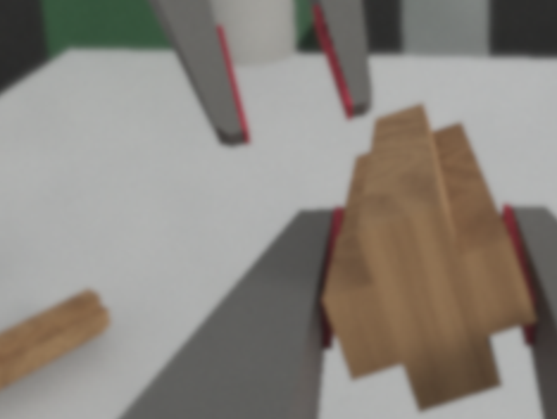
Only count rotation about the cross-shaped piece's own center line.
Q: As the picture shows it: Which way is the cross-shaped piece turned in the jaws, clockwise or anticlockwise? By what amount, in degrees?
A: 17.8 deg anticlockwise
